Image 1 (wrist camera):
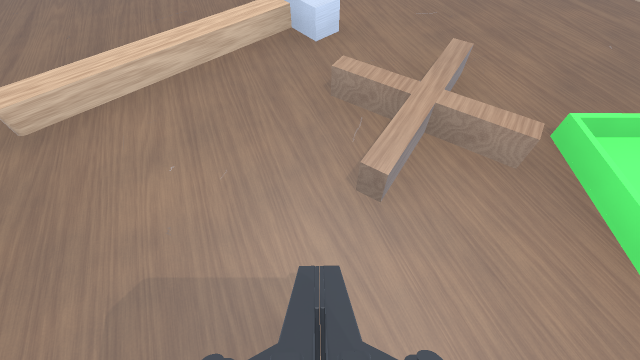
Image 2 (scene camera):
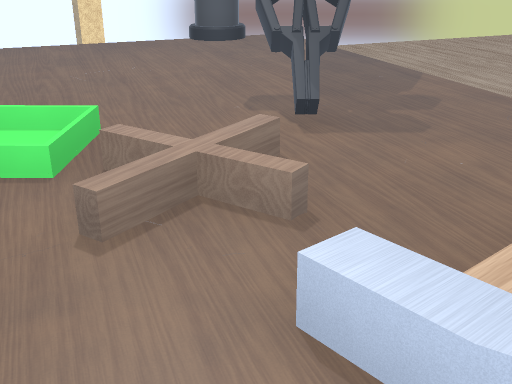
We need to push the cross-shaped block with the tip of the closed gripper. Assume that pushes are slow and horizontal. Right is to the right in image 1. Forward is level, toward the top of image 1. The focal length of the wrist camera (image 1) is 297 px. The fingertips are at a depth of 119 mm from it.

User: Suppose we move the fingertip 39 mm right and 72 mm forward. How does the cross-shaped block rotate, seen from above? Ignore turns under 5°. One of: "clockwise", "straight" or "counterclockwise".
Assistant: straight
